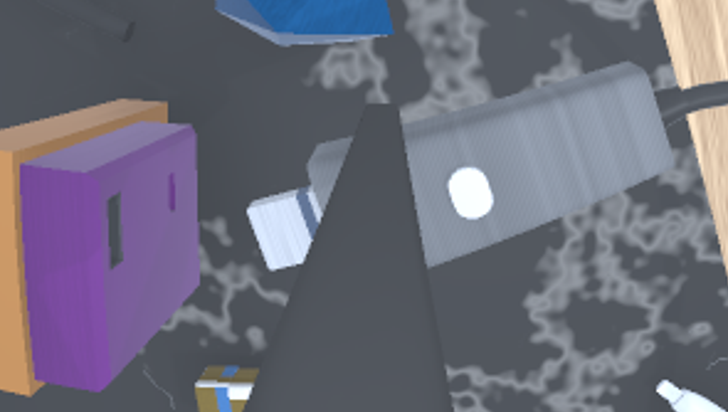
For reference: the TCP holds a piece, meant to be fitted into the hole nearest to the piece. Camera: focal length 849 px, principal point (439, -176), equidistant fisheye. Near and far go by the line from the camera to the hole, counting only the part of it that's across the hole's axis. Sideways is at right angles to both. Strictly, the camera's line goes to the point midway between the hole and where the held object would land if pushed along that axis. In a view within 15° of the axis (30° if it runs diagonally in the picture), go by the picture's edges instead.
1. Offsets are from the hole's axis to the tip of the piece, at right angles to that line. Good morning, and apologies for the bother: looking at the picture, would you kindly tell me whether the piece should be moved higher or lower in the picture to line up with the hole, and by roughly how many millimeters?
Lower, by 2 mm
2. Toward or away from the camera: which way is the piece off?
Toward the camera
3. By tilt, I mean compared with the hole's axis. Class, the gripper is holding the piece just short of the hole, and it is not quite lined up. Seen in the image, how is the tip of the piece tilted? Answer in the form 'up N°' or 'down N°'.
down 17.3°
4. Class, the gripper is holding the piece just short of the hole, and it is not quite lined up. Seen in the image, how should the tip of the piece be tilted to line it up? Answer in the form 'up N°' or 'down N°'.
up 17.3°
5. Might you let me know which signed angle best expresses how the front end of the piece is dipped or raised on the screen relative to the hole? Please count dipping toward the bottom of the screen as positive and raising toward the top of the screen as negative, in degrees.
+17.3°
